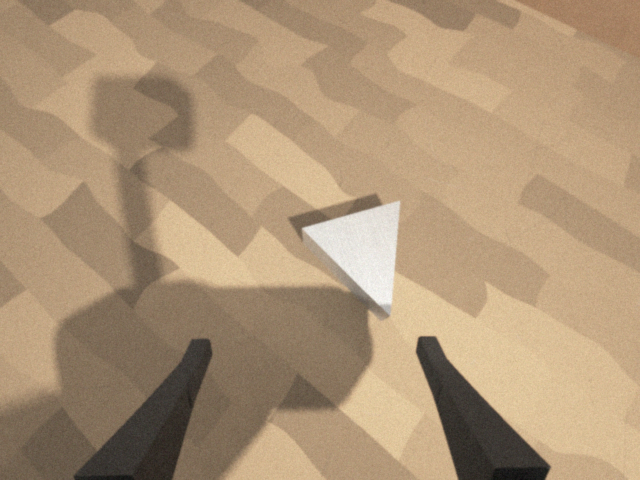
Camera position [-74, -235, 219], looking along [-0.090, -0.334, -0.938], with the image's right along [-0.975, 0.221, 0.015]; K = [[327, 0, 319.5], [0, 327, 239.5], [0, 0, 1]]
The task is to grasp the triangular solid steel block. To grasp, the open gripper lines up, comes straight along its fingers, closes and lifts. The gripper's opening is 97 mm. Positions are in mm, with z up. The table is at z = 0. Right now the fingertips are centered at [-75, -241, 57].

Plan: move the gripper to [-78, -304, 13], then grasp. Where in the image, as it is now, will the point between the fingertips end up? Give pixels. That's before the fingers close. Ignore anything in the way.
[297, 250]

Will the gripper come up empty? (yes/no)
yes

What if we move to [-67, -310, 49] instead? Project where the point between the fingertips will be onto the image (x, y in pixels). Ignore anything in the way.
[274, 224]

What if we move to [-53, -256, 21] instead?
[272, 331]
